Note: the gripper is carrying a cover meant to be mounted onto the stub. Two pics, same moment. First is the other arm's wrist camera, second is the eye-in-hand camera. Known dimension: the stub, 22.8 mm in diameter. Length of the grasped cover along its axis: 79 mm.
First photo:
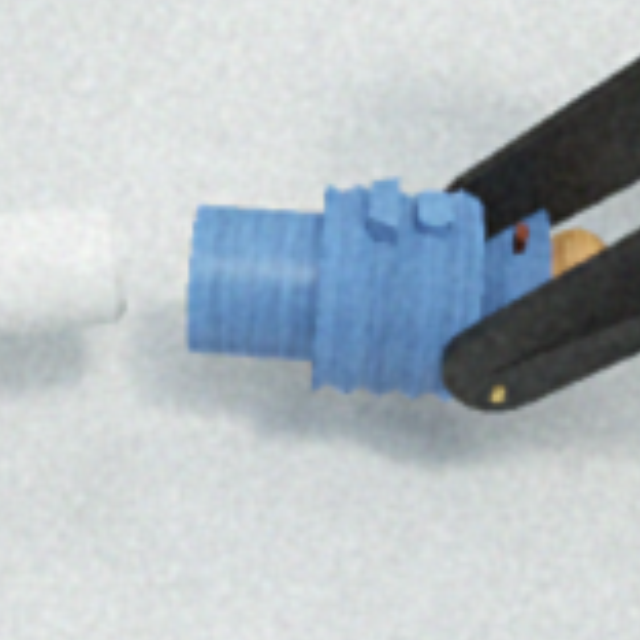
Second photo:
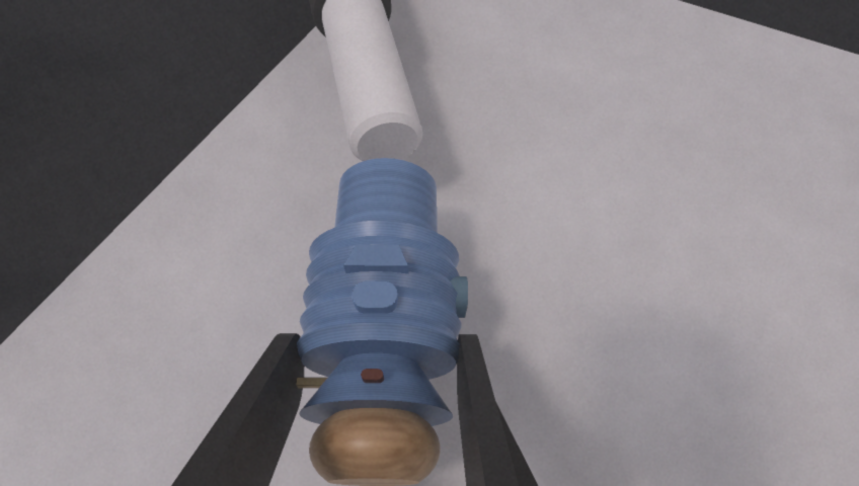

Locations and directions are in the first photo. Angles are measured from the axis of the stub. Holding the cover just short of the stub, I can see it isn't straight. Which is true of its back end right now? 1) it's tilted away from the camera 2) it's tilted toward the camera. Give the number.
2

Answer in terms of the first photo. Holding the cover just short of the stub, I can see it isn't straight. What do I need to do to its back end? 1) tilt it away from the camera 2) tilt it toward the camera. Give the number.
1

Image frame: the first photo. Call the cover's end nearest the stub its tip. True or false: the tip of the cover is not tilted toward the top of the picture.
False

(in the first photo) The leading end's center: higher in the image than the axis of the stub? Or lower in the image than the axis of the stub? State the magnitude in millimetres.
4.4 mm lower
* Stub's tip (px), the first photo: (120, 262)
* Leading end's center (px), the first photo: (193, 278)
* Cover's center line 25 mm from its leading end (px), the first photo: (324, 287)
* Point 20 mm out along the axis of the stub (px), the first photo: (224, 252)
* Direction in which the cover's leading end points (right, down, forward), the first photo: [-1.00, -0.07, 0.03]
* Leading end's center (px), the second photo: (388, 188)
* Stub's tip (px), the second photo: (387, 144)
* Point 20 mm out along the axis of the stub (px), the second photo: (401, 197)
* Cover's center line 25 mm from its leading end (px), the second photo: (384, 263)
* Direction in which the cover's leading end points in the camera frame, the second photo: [0.00, -0.87, 0.50]
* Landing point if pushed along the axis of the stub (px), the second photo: (379, 153)
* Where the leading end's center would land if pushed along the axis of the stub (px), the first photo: (123, 285)

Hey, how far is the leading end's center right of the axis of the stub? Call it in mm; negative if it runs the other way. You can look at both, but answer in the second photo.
-3.2

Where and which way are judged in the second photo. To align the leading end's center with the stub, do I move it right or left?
Right
